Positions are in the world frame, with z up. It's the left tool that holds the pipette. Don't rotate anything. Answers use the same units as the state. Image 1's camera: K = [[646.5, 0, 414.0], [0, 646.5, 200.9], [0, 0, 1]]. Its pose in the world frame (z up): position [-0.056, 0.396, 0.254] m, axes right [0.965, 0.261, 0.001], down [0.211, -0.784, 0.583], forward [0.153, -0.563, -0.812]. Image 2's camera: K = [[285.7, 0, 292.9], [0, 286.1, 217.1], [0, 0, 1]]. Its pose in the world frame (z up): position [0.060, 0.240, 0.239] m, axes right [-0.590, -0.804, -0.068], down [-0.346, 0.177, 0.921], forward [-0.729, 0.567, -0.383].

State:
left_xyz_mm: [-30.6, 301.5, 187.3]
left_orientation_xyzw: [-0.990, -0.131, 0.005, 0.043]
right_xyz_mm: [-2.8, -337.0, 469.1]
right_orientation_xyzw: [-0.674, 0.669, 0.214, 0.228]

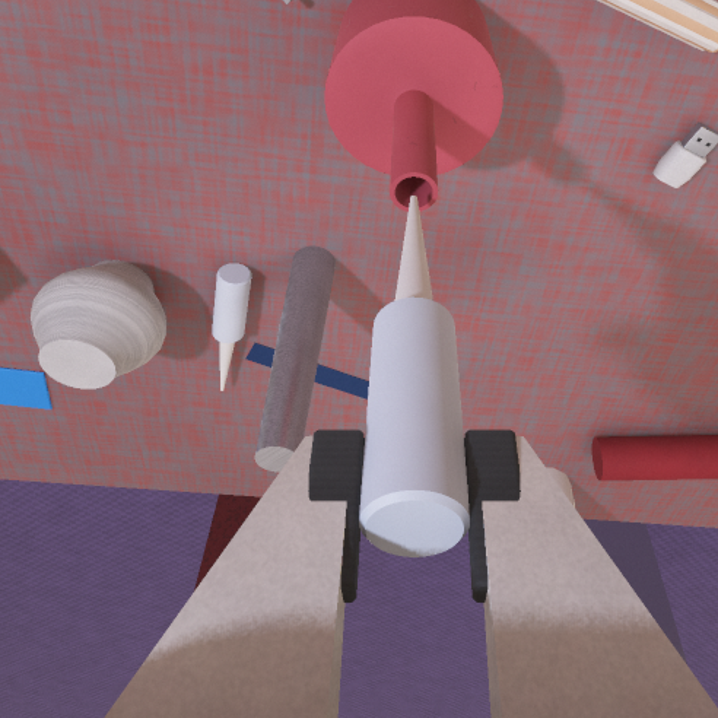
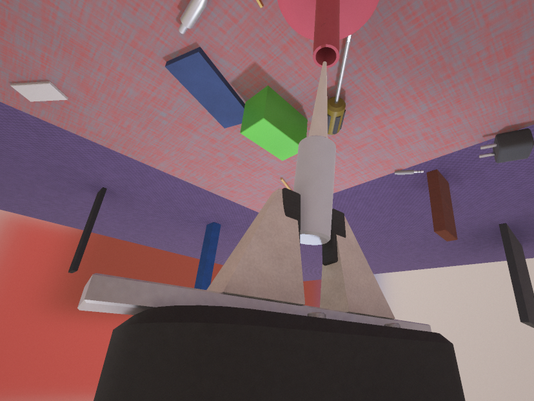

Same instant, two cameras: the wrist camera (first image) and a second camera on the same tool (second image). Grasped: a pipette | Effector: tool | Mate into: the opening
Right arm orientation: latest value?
[-0.674, 0.669, 0.214, 0.228]
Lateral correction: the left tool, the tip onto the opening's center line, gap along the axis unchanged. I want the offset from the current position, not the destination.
[0.2, -0.7, 0.0]
